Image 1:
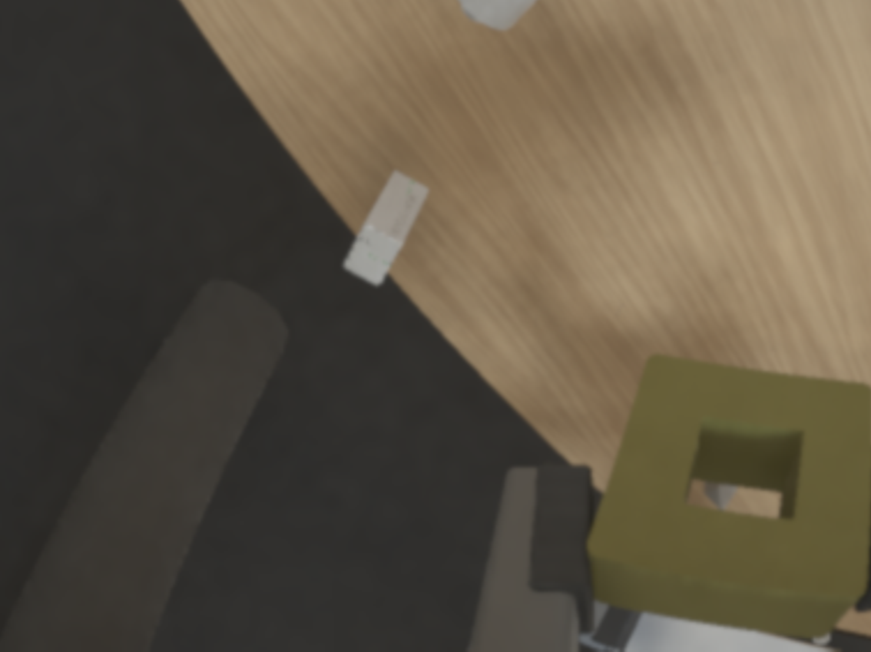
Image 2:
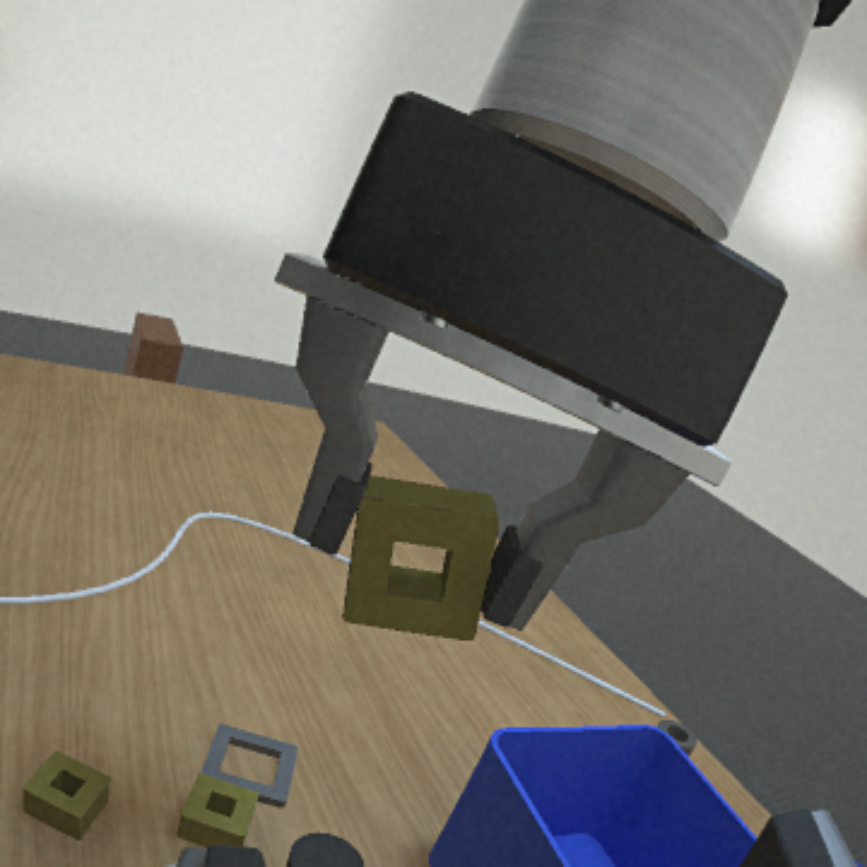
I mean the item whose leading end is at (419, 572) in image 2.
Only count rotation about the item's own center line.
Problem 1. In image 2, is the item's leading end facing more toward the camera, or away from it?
toward

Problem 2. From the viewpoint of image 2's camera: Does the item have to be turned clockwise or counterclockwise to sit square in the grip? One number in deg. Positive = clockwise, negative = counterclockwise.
15

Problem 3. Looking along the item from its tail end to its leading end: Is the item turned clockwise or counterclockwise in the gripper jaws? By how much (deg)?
15° clockwise
